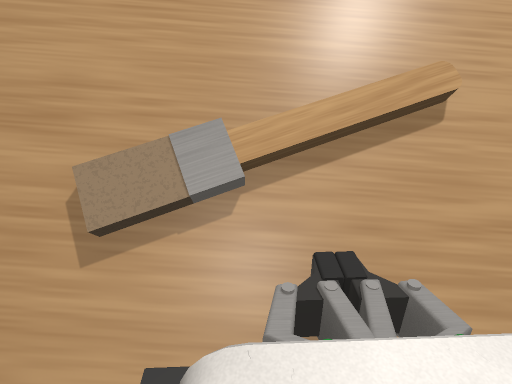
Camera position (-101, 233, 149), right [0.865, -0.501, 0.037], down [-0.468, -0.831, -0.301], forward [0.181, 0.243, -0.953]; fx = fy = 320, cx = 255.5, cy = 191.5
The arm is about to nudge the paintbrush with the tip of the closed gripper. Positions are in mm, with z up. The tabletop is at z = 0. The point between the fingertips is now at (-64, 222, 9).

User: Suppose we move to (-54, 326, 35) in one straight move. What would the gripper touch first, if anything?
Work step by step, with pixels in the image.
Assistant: Path of the gripper's tip: (331, 270) to (231, 41)
Height above the table: 9 mm to 35 mm
Nothing is in the way.
Answer: Nothing

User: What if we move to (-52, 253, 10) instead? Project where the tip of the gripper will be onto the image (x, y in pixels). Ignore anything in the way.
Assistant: (314, 197)

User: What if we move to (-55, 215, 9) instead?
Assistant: (359, 275)

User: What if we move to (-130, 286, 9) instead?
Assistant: (125, 219)

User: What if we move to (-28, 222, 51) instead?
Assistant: (456, 206)
